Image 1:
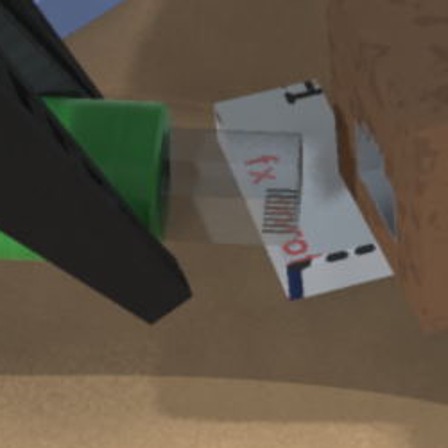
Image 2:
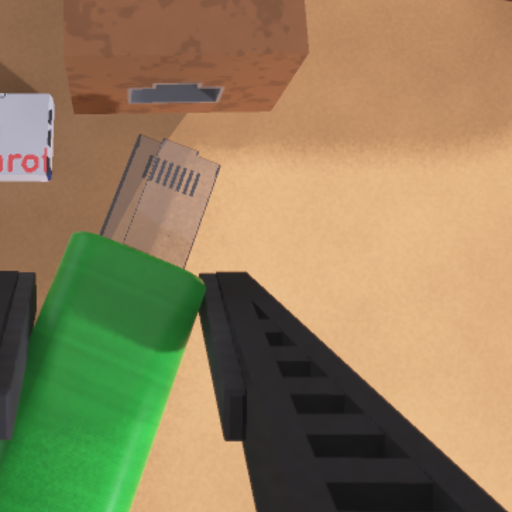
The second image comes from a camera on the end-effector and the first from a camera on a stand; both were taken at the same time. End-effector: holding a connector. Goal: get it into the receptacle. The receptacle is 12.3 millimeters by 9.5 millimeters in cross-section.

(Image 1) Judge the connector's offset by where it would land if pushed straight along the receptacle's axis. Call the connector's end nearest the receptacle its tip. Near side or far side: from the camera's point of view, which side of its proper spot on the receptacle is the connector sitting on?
Near side
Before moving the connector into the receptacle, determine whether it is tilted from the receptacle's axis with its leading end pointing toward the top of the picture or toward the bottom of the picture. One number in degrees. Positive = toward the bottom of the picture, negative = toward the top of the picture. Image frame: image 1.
17
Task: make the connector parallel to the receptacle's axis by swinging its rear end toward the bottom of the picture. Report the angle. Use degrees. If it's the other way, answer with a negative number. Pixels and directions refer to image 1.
17
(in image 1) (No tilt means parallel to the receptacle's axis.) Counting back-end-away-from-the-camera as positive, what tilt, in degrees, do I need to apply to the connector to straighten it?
-15 degrees
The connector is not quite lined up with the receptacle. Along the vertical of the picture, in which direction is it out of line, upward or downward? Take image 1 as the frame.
Upward
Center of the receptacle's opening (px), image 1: (376, 181)
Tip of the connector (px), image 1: (299, 189)
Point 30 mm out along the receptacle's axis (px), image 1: (118, 250)
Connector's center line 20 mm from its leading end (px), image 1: (119, 181)
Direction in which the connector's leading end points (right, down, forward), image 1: [1.00, 0.04, 0.00]
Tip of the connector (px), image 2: (178, 154)
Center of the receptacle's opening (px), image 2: (174, 95)
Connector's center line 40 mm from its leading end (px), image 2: (65, 455)
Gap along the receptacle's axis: 8.9 mm
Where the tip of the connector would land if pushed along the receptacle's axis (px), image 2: (176, 91)
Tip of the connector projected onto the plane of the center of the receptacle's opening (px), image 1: (375, 169)
